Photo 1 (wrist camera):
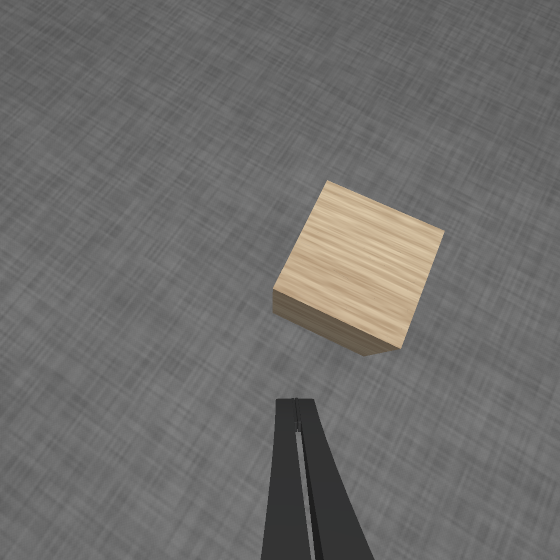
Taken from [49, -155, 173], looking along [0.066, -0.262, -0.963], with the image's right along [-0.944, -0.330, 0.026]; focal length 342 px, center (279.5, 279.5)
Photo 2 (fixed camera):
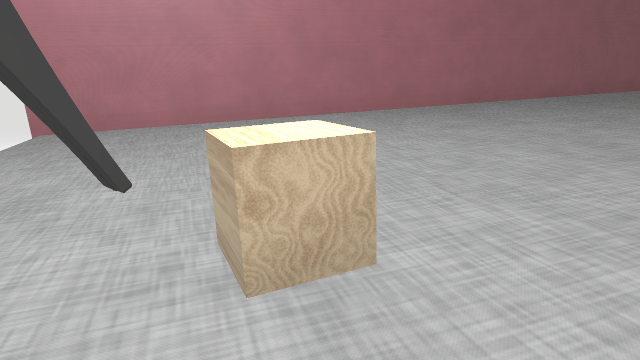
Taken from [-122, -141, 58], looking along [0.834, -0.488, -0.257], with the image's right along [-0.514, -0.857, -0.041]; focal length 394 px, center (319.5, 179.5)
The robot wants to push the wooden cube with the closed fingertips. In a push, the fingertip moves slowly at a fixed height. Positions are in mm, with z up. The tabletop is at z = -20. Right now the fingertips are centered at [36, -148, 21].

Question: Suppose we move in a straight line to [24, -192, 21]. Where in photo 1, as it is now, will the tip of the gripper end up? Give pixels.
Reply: [351, 313]

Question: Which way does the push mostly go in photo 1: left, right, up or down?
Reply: up

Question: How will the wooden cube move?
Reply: It slides, and turns counterclockwise by about 10° (seen from above).

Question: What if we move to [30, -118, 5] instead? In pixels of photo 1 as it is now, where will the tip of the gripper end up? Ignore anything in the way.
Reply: [284, 472]

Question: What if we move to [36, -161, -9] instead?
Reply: [298, 372]

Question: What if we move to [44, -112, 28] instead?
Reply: [246, 492]
